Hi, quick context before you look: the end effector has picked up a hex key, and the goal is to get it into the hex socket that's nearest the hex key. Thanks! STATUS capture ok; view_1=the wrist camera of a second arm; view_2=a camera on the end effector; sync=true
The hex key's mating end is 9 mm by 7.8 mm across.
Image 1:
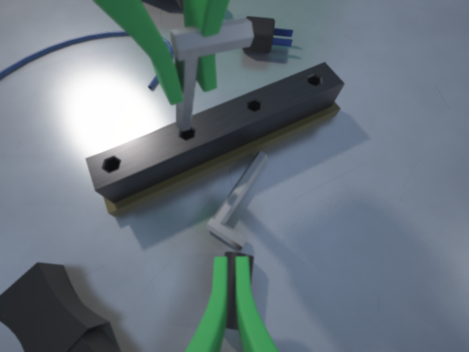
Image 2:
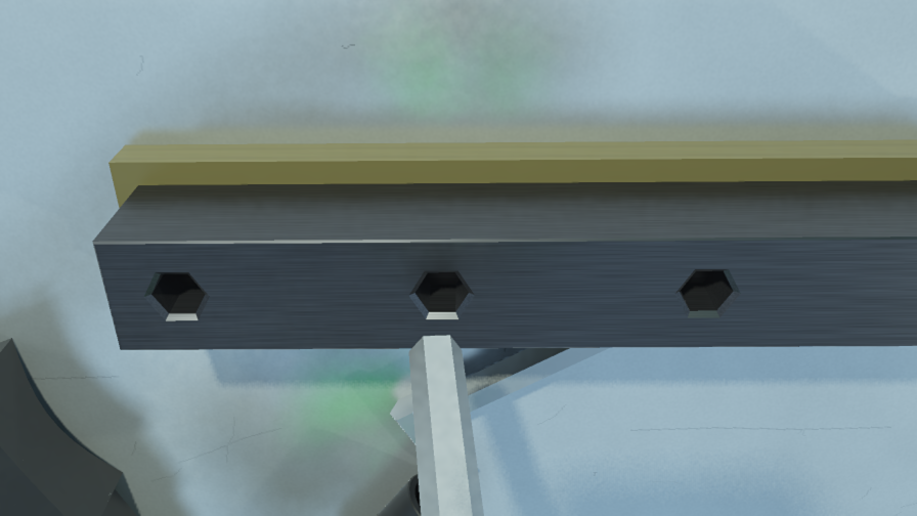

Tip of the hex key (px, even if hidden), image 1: (183, 124)
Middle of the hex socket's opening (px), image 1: (187, 132)
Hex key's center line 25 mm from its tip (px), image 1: (184, 102)
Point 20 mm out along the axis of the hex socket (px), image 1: (181, 112)
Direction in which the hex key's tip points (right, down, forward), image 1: [-0.20, 0.22, 0.95]
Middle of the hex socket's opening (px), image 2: (441, 295)
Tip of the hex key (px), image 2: (435, 348)
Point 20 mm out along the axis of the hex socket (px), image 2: (439, 362)
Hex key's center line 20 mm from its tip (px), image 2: (445, 450)
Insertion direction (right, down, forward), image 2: [0.00, -0.49, 0.87]
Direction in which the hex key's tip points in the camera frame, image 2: [-0.10, -0.70, 0.71]
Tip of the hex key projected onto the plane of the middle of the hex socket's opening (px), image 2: (436, 307)
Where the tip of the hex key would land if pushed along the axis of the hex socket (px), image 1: (187, 136)
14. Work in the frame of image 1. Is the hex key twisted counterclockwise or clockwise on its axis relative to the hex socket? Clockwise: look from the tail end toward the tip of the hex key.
Clockwise
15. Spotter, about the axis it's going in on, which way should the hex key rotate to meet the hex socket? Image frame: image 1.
Counterclockwise
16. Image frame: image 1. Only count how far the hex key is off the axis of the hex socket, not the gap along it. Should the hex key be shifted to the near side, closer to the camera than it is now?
No
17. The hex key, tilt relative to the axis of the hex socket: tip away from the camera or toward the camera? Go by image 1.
Away
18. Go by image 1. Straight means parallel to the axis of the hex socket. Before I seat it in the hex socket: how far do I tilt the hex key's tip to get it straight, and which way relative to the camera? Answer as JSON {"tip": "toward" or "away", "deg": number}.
{"tip": "toward", "deg": 14}
